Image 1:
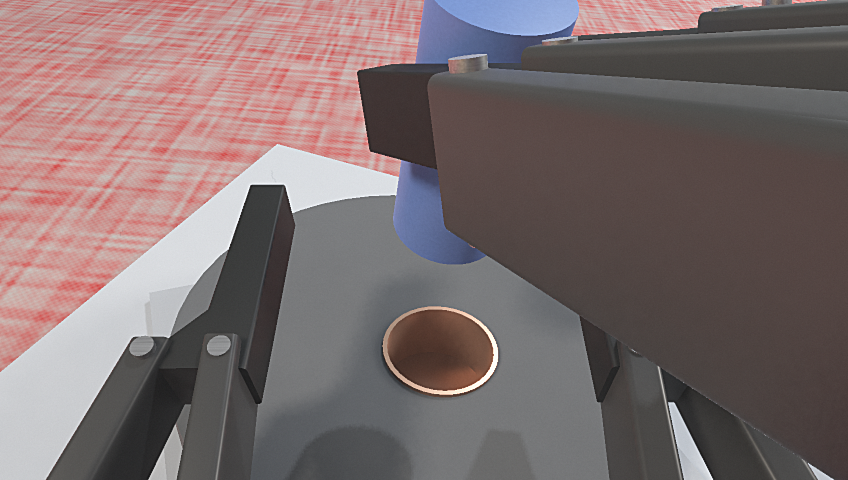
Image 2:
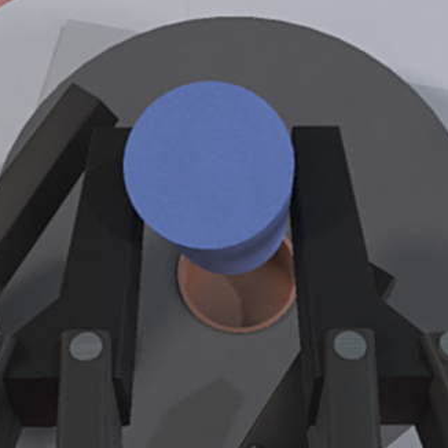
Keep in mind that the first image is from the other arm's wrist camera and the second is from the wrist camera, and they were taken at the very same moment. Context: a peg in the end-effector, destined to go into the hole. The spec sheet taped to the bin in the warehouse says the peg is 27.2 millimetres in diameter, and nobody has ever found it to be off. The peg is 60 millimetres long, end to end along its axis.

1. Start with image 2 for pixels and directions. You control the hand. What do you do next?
Swing the peg's top 3° right and 11° farther from the camera, pivoting on its leading end. Move the peg 3.6 mm right. Then slide it straight in.
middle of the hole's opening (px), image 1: [440, 347]
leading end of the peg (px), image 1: [447, 222]
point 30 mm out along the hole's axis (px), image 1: [451, 272]
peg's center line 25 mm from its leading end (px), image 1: [465, 145]
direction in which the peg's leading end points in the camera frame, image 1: [-0.14, 0.65, 0.75]
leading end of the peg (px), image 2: [228, 216]
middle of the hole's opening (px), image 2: [238, 272]
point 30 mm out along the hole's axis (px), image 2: [241, 241]
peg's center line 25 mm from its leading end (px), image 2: [221, 198]
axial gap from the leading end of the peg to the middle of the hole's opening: 48.0 mm
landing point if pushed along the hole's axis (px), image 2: [226, 270]
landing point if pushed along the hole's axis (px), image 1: [430, 350]
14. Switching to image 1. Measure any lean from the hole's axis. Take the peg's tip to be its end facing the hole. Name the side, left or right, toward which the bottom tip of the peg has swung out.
left
